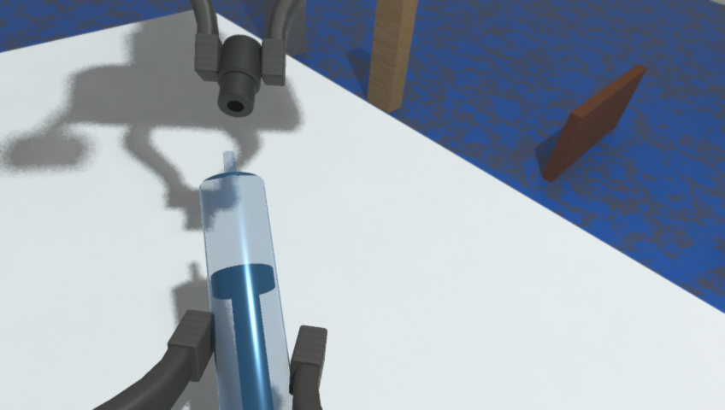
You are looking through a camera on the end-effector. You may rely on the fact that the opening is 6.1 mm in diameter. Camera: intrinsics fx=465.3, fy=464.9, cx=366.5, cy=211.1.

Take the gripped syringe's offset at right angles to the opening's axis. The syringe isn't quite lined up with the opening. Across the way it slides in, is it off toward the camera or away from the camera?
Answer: away
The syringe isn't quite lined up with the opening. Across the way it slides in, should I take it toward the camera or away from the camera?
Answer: toward
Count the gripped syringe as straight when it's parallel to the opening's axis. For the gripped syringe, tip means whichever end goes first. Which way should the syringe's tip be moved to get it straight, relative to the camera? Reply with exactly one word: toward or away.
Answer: away
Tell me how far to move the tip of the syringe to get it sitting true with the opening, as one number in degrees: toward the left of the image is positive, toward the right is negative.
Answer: -12°
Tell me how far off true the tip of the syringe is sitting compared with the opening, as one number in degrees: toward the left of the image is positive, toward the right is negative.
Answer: 12°
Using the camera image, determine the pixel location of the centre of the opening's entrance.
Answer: (235, 106)
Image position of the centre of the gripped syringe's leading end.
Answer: (228, 153)
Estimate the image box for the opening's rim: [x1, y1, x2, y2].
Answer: [226, 100, 244, 112]
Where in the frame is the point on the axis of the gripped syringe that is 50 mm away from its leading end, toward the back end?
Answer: (245, 295)
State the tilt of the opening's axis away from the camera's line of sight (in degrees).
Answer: 49°
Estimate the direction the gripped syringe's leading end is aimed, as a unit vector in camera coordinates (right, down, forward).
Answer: [-0.20, -0.92, 0.34]
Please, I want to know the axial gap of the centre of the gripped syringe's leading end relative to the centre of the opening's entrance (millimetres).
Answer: 20 mm
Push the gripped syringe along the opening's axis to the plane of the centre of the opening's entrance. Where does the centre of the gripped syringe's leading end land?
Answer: (234, 109)
